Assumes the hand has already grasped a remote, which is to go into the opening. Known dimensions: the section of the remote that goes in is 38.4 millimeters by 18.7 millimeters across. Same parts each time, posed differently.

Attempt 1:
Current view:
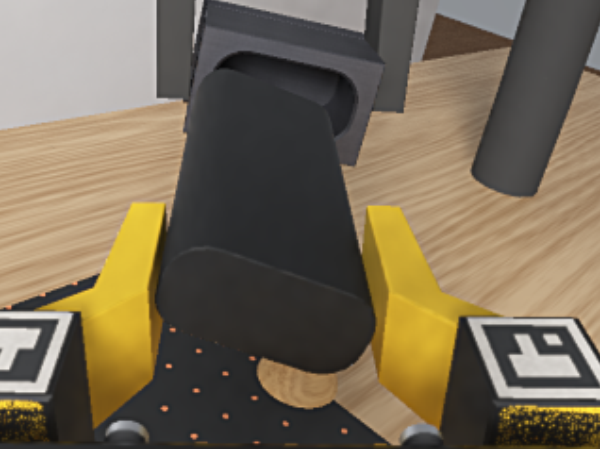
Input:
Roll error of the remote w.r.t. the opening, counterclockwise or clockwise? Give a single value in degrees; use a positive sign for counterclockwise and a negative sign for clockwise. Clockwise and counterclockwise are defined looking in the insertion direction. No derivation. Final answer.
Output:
-10
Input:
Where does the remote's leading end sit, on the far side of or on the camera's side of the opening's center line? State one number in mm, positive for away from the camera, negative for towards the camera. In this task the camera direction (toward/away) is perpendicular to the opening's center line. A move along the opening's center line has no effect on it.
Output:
1.6
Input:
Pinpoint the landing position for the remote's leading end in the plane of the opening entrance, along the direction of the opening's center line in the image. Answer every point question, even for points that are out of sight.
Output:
[261, 108]

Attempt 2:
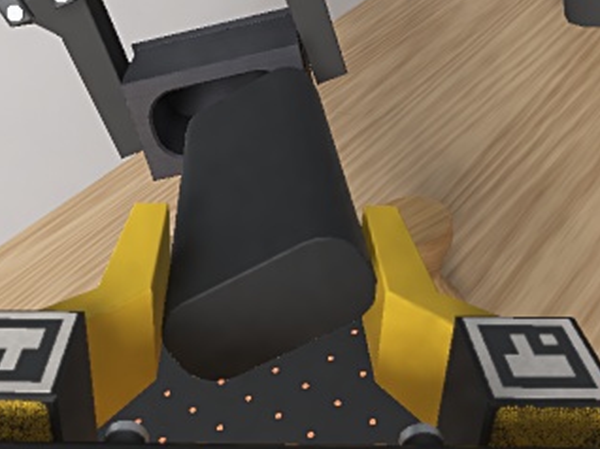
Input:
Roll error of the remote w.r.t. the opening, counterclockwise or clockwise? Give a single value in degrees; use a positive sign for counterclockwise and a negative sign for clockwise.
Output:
16
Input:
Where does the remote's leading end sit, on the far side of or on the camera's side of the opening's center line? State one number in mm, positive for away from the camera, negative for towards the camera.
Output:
-3.4
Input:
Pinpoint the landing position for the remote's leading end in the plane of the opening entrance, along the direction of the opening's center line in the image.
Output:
[253, 107]
